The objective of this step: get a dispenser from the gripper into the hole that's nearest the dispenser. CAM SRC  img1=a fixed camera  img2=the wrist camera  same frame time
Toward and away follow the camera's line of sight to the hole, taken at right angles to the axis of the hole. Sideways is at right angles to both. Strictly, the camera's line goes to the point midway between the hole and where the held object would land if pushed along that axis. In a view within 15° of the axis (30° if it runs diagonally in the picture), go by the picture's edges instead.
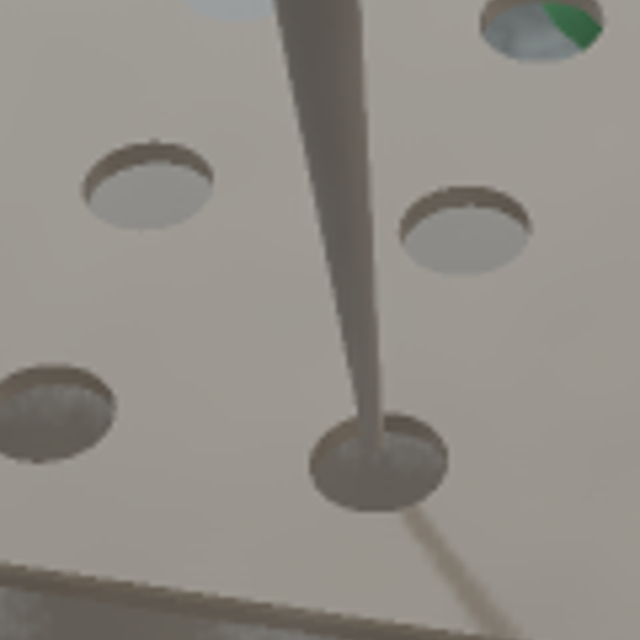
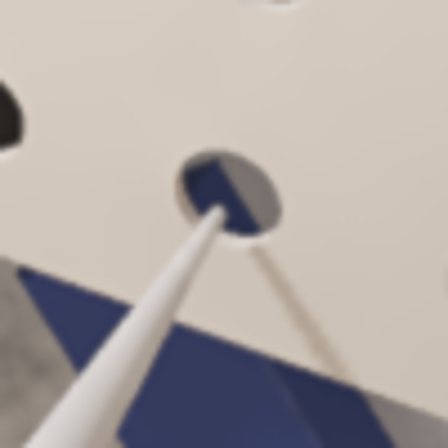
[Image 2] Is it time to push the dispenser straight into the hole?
Yes. It's lined up and straight, so push it straight in.
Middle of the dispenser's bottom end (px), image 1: (374, 444)
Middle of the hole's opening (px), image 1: (379, 462)
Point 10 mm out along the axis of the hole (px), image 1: (364, 344)
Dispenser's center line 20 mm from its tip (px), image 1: (342, 195)
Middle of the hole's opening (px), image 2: (227, 199)
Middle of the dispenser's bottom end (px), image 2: (218, 214)
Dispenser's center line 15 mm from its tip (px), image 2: (152, 317)
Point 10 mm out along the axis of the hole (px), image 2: (185, 265)
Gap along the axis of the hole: 1.8 mm
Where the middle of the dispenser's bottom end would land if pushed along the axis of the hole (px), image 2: (226, 202)
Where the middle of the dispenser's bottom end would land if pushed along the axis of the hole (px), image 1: (376, 465)

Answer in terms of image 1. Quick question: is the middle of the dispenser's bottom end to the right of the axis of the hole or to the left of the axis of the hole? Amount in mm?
Left, 0.2 mm

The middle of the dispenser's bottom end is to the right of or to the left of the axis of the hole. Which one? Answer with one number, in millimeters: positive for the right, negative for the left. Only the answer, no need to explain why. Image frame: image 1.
-0.2
